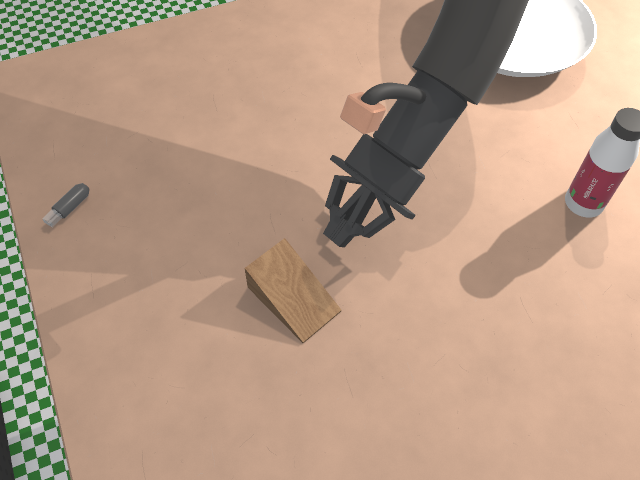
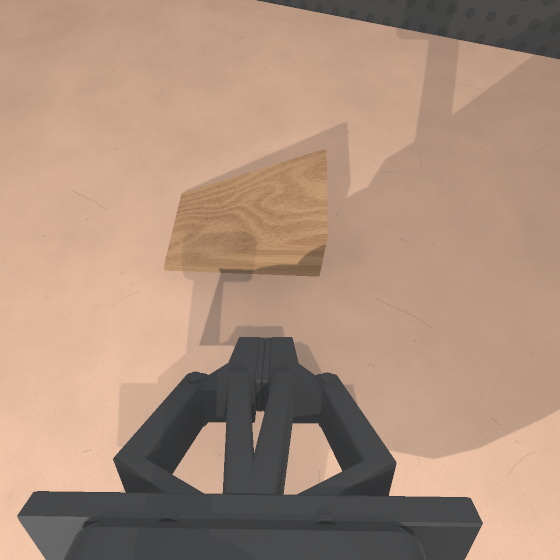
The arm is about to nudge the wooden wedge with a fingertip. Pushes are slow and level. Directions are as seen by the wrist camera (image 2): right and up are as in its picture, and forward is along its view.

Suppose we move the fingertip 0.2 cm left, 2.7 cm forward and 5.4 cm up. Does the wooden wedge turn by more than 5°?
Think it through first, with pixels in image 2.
The push goes from [266, 351] to [265, 232].
In image 2, it goes mostly up.
The center of mass is at [265, 220].
The push's line passes through the center of mass.
Pushing up, through the center of mass, slides it with almost no turn.
Answer: No
